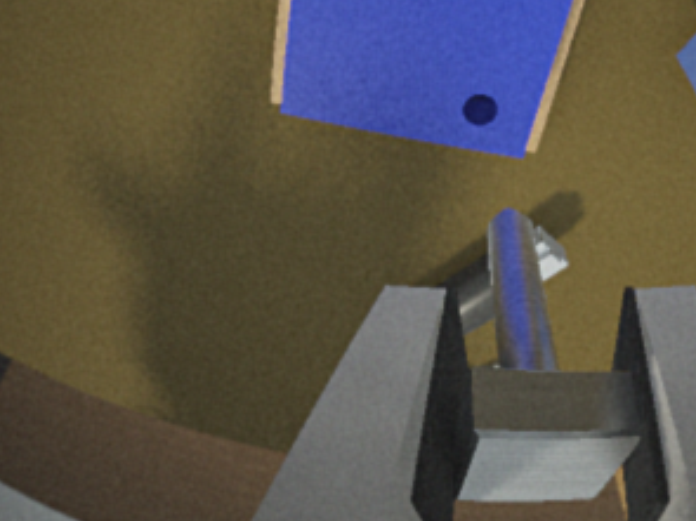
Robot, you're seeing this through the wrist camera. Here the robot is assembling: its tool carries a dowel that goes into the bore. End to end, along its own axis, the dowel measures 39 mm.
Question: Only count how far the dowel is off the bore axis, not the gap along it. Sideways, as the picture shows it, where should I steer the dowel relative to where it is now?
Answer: Further left
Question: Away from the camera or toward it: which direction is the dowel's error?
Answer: Away from the camera.
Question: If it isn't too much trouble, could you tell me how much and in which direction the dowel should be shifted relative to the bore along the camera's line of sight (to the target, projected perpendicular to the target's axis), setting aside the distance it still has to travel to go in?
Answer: 3.4 mm toward the camera
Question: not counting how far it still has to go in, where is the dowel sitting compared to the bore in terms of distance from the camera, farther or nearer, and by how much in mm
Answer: farther, 3.4 mm
